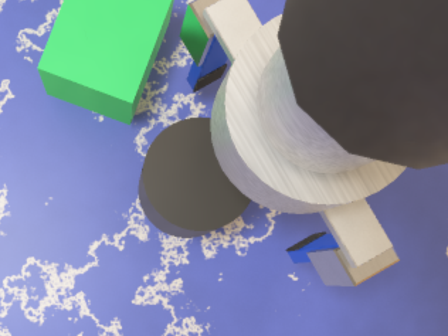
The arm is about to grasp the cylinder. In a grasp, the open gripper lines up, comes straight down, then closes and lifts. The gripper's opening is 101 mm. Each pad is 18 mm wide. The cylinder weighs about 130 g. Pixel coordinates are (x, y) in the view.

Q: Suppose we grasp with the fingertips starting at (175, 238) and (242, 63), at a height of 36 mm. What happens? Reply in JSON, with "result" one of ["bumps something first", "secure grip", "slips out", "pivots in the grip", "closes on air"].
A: {"result": "secure grip"}
